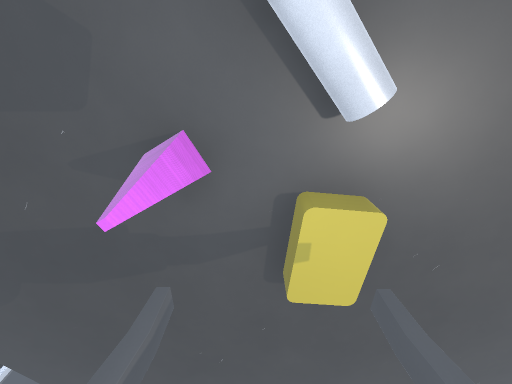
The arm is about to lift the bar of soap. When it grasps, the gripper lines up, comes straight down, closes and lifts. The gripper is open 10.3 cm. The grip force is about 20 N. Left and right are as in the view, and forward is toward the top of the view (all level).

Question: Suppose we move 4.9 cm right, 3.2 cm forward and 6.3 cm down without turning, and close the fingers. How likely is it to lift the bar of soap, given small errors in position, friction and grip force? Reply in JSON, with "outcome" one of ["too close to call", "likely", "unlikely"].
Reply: {"outcome": "unlikely"}

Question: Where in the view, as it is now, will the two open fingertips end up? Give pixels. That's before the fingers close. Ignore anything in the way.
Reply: (264, 191) and (406, 192)

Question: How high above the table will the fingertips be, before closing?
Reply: 0.5 cm

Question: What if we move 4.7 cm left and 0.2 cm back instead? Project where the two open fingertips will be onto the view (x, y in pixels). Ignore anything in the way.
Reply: (81, 300) and (282, 302)

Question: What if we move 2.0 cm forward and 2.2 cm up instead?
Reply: (143, 308) and (414, 310)

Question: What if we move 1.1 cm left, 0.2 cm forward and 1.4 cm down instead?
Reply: (160, 275) and (341, 276)
